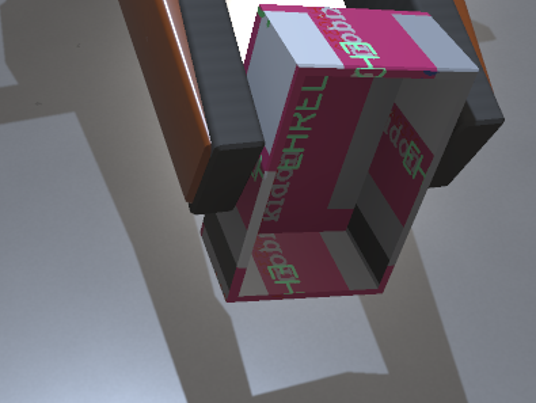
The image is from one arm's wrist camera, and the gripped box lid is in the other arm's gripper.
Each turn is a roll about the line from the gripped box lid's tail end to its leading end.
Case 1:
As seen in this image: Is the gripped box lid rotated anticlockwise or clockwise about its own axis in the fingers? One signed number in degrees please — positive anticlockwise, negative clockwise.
-6

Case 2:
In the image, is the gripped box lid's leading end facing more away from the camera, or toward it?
Toward
